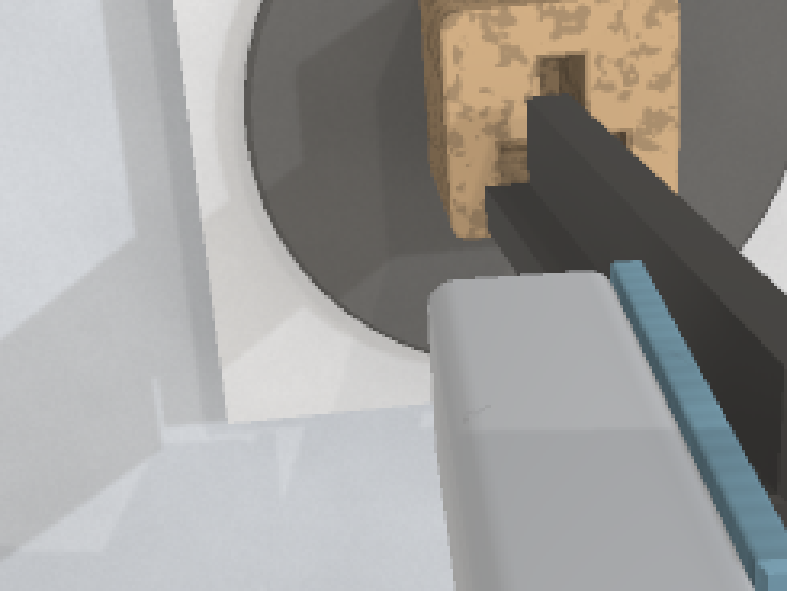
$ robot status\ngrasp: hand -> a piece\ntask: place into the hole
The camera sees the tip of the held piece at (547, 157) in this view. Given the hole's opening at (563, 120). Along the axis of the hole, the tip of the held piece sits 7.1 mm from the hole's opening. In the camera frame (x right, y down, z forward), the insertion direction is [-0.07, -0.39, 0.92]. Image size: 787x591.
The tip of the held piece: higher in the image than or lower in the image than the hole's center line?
lower
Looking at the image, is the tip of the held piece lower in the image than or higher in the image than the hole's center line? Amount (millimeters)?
lower, 2.1 mm
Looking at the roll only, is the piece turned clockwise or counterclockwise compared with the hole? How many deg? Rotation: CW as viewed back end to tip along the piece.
clockwise, 0.6°
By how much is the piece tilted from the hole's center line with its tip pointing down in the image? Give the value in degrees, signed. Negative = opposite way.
0.3
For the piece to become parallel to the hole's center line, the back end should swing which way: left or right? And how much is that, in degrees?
left, 4.1°
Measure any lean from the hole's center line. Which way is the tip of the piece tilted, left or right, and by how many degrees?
Left, 4.1 degrees
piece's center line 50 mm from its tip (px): (710, 342)
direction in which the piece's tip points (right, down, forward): [-0.14, -0.39, 0.91]
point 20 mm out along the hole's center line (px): (602, 175)
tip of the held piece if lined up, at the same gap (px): (576, 138)
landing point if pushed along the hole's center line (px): (535, 139)
